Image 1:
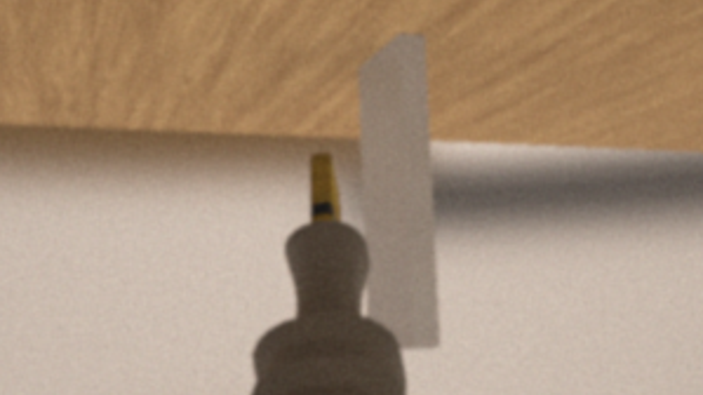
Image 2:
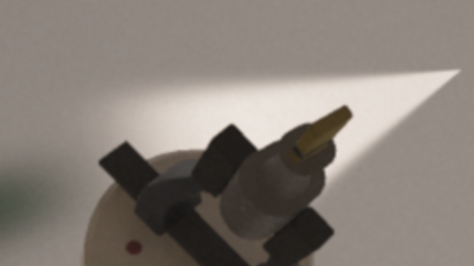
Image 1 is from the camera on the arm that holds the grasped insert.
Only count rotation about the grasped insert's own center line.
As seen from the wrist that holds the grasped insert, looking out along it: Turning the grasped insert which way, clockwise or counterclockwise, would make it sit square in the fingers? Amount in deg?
Clockwise, 10°

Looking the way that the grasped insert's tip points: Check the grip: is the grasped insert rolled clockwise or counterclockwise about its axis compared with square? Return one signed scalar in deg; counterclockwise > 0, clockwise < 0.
+10
